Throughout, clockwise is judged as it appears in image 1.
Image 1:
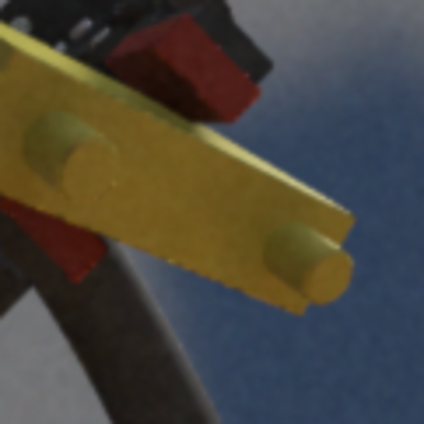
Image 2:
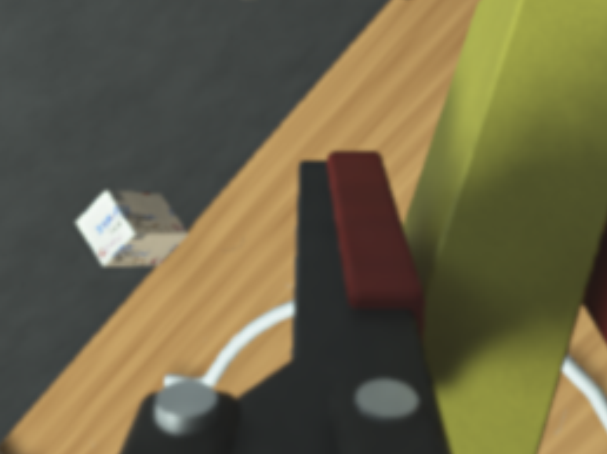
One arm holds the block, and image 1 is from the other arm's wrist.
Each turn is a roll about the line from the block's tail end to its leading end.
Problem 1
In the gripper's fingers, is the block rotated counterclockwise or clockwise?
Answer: counterclockwise
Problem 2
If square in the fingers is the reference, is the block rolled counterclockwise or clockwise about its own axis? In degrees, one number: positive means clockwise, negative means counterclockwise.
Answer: -20
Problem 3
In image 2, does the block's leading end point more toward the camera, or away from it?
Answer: away
